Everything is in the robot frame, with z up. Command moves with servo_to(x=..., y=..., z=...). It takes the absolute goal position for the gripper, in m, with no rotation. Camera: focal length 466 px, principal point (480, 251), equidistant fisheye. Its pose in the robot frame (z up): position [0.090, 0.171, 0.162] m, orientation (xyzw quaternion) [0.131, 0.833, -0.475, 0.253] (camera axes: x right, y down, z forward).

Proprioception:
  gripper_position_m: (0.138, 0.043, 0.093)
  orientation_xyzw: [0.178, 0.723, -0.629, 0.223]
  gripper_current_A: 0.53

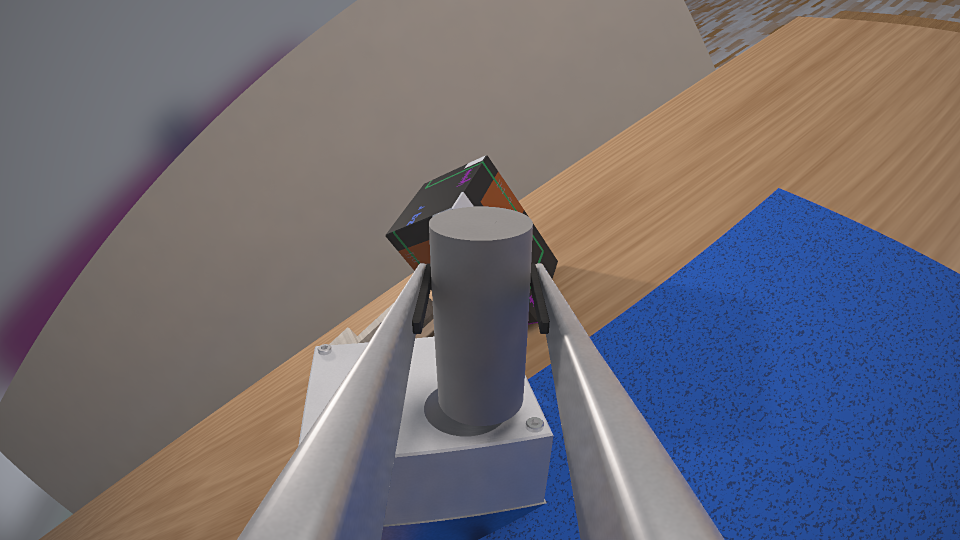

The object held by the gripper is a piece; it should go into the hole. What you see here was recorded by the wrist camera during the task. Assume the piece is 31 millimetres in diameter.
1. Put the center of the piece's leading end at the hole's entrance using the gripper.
servo_to(x=0.147, y=0.041, z=0.089)
